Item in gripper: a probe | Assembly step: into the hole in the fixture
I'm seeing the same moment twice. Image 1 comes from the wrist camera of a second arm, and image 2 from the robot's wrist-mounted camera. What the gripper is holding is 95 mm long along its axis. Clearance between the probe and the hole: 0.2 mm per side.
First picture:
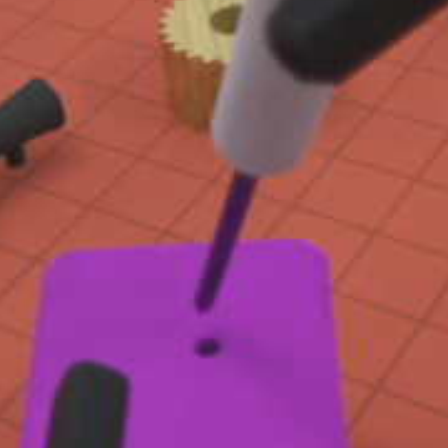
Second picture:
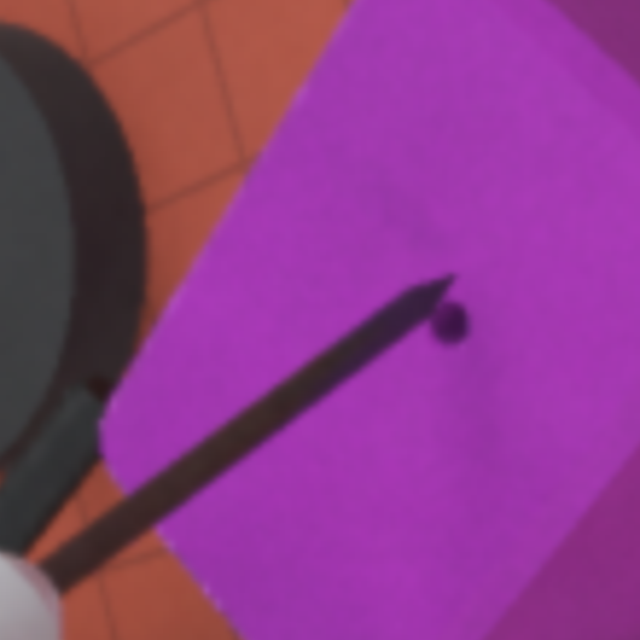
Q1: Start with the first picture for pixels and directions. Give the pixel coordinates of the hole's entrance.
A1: x=207, y=345
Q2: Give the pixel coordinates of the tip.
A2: x=199, y=313
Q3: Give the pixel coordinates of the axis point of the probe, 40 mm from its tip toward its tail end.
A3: x=268, y=111
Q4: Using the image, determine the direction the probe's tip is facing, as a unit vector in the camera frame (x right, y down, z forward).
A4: [-0.11, 0.36, 0.93]
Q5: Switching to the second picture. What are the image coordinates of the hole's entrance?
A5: x=447, y=324
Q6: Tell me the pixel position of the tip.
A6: x=454, y=276
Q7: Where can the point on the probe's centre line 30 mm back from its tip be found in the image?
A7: x=99, y=542
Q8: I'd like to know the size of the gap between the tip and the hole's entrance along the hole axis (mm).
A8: 1.5 mm
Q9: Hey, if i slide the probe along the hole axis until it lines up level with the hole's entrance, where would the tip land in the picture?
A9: x=469, y=275
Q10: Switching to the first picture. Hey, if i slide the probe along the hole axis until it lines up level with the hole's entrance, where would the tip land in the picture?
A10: x=200, y=323
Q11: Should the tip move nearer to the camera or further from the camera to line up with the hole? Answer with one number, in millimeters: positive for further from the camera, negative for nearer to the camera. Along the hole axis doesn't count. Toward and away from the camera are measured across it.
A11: -3.4
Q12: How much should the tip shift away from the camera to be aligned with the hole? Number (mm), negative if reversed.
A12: -3.4
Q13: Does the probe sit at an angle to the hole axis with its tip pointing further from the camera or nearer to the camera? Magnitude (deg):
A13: further, 24 degrees
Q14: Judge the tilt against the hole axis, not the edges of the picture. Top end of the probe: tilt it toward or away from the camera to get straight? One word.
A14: away
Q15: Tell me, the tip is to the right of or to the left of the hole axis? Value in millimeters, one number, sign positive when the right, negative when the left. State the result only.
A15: -0.5
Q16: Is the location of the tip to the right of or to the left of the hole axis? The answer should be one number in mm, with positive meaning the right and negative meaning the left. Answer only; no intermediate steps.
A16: -0.5
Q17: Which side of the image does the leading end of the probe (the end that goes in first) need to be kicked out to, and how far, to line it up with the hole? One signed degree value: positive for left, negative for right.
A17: -10°
